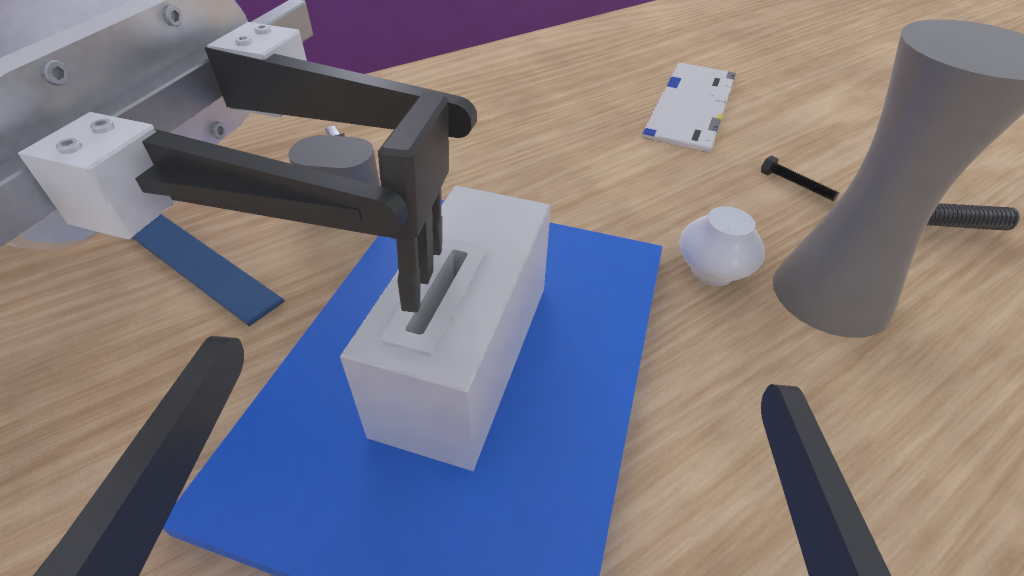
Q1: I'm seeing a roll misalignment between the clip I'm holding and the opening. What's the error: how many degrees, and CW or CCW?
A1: 11° CCW
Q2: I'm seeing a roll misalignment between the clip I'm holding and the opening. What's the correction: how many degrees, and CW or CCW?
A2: 11° CW
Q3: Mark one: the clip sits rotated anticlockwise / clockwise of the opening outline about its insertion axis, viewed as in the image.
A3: anticlockwise
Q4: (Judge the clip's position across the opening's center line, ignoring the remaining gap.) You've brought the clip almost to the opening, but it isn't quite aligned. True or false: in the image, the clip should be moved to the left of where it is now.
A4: False
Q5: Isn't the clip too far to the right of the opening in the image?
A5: No
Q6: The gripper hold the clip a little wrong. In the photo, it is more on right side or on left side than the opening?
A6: Left side
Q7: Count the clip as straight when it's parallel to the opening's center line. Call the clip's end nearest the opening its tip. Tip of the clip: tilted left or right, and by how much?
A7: Left by 4°
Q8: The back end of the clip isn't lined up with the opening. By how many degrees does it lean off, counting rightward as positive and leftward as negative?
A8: +4°
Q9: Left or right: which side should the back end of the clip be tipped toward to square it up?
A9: Left
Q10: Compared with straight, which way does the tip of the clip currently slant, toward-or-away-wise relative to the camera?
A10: Toward the camera
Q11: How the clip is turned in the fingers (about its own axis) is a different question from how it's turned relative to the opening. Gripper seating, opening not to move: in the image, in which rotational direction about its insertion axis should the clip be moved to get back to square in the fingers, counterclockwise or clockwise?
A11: Clockwise
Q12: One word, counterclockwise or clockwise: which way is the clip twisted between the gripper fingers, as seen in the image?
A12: counterclockwise
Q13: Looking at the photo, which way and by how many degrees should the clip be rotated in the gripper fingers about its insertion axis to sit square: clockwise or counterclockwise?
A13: clockwise, 11°
